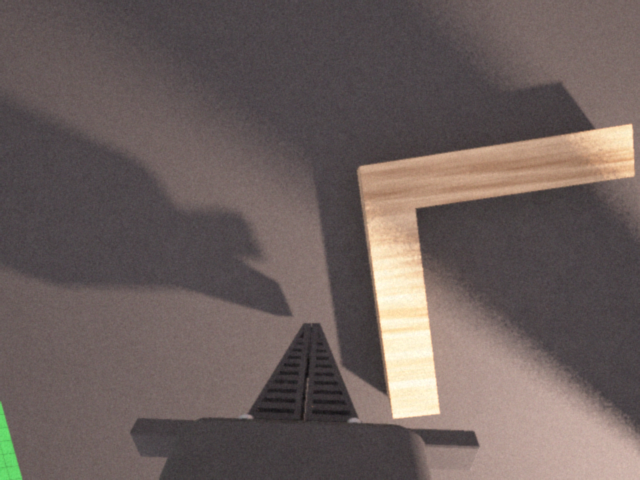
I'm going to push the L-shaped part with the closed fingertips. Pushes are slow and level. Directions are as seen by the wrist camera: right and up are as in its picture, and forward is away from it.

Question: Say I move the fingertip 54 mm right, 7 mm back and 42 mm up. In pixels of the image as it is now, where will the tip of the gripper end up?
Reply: [430, 245]

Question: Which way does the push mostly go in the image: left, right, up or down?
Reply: right

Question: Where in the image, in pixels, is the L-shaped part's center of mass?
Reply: [445, 238]

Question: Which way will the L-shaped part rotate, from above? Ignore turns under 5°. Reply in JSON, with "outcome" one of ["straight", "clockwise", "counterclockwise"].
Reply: {"outcome": "straight"}

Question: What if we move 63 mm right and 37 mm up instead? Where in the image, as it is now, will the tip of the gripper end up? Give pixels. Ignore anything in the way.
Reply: [444, 255]

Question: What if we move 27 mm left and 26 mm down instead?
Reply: [255, 387]

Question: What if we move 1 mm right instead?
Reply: [313, 333]
